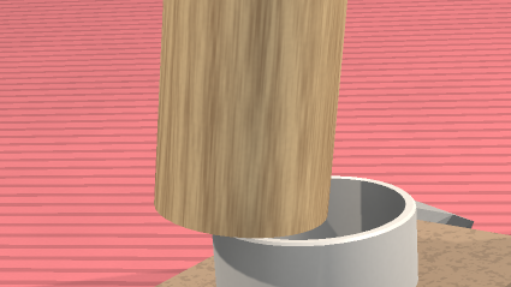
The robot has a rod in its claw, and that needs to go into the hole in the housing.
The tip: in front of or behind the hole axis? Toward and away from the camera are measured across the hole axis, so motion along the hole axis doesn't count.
In front
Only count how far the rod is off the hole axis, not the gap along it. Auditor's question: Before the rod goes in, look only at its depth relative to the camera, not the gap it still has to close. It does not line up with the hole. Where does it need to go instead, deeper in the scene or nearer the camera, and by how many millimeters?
Deeper in the scene, 3.1 mm
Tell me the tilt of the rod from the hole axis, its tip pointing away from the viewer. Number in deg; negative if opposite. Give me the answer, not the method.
0
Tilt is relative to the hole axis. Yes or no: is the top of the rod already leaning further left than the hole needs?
no
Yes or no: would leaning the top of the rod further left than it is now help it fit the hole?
yes
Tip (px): (240, 207)
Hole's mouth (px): (312, 207)
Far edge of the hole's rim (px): (309, 178)
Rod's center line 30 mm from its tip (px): (254, 10)
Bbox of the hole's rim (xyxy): [220, 178, 405, 239]
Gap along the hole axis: 1.9 mm
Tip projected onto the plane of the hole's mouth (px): (241, 219)
